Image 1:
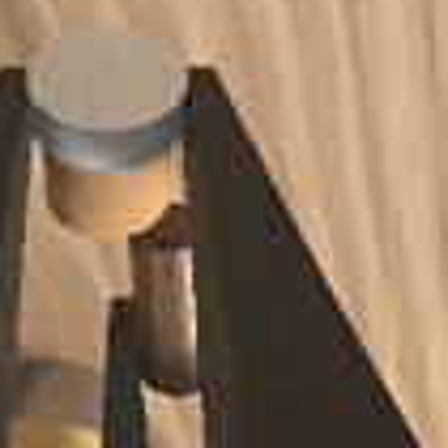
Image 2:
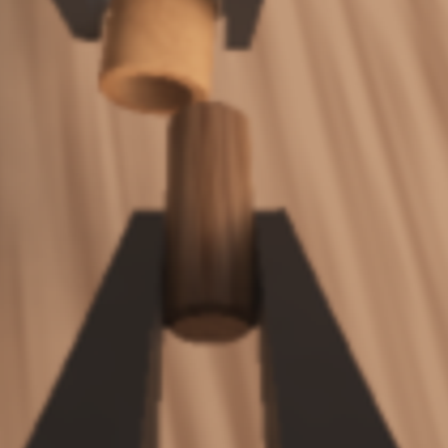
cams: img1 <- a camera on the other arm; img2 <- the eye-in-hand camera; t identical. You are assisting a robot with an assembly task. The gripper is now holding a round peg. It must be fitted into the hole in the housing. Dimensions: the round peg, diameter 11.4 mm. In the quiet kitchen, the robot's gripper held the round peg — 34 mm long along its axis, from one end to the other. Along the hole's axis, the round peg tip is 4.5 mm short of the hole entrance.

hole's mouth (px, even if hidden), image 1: (107, 196)
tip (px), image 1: (168, 221)
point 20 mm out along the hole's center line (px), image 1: (107, 276)
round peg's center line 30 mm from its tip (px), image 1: (178, 359)
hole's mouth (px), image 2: (153, 93)
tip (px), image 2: (208, 119)
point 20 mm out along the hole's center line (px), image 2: (139, 217)
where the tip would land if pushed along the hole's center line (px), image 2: (210, 92)
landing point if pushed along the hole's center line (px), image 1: (169, 201)

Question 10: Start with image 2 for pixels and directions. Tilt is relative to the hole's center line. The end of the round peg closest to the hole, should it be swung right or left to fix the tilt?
It should be swung right.

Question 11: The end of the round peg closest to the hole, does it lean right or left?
It leans left.

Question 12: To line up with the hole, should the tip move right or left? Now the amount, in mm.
left, 8.1 mm

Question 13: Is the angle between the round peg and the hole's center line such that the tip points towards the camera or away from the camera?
away

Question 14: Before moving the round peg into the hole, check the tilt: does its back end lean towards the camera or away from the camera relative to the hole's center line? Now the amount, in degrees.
towards, 12 degrees
